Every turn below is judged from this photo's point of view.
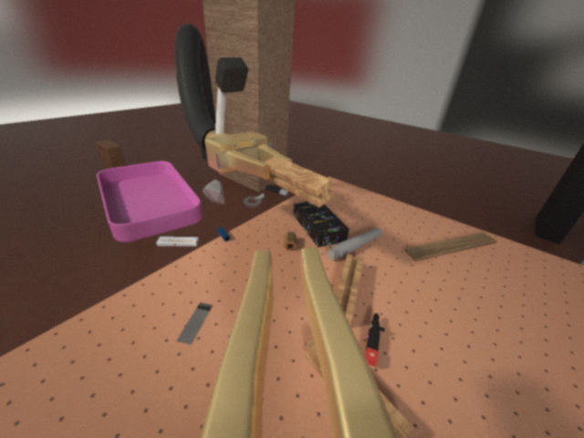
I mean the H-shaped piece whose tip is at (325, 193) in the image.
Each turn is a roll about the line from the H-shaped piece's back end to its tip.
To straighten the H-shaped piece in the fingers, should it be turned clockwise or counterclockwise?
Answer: Clockwise

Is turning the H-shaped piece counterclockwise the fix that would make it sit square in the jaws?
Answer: No
